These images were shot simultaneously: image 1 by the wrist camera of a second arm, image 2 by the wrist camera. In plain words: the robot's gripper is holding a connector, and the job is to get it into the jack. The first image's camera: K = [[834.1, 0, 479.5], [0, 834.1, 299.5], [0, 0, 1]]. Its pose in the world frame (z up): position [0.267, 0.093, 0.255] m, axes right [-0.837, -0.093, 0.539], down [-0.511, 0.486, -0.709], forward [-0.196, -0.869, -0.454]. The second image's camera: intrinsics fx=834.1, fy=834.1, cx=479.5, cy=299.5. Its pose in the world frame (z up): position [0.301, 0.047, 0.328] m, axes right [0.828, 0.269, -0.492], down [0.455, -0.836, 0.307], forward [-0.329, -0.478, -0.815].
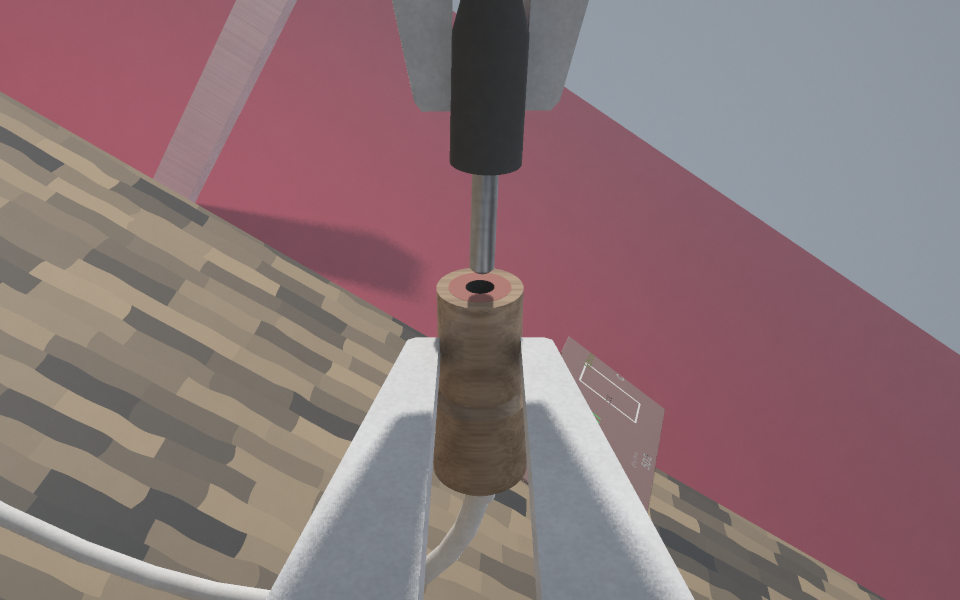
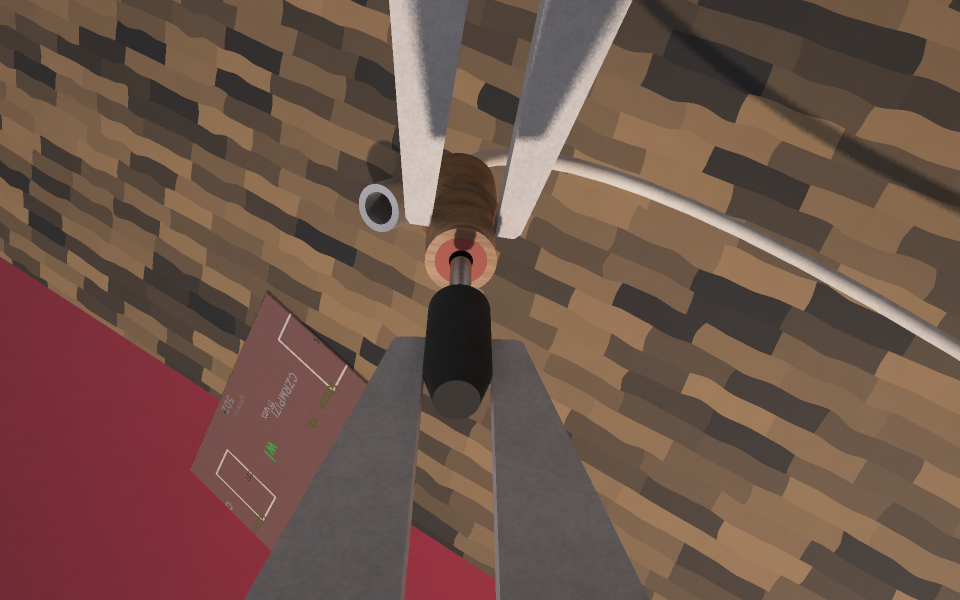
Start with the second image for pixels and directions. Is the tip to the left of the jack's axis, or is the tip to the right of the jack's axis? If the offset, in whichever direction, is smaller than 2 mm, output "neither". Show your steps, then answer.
Tip at (460, 264), jack at (460, 261)
Gap along the axis ≈ 3.7 mm
Pushed straight in, it lands at (460, 255)
Its miss has a component of 0.2 px to the left
Scale that way ≈ 5.15 px/mm
Offset = 0.2 / 5.15 = 0.0 mm
Answer: neither

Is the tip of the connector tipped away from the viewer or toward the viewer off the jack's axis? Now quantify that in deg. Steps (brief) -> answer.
Tip at (460, 264)
30 mm back along its center line: (458, 349)
If it were straight, that would be at (463, 352)
The difference has a component of 2.8 px toward the viewer
At about 5.24 px/mm, that's 2.8 / 5.24 = 0.5 mm
Its tail end leans asin(0.5 / 30) = 1° that way, so its tip points away from the viewer
Answer: Away, 1°

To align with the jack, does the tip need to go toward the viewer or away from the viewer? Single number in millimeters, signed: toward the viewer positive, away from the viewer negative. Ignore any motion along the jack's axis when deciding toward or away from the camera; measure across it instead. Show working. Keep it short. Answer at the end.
The second image: tip at (460, 264), jack at (460, 261)
The first image: tip at (481, 270), jack at (479, 287)
Let g be the gap along the axis, d the offset away from the second image's camera, and s the offset to the right in the second image
s ≈ 0.0 mm
In the second image it looks 0.6 mm out along the axis: 0.46 g + 0.89 d = 0.6
In the first image it looks 2.7 mm out along the axis: 0.88 g + 0.46 d - 0.09 s = 2.7
Solving: g = 3.7 mm, d = -1.2 mm
Answer: -1.2

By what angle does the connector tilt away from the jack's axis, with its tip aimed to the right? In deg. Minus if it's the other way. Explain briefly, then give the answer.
Tip at (460, 264)
30 mm back along its center line: (458, 349)
If it were straight, that would be at (463, 352)
The difference has a component of 5.4 px to the left
At about 6.3 px/mm, that's 5.4 / 6.3 = 0.9 mm
Its tail end leans asin(0.9 / 30) = 2° that way, so its tip points to the right
Answer: 2
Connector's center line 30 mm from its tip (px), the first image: (488, 81)
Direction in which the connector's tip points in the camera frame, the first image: [-0.03, 0.87, 0.50]
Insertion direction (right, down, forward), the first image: [0.00, 0.87, 0.49]
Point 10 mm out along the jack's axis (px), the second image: (461, 286)
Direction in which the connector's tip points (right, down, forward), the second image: [-0.01, -0.49, 0.87]
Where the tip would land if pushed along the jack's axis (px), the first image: (481, 290)
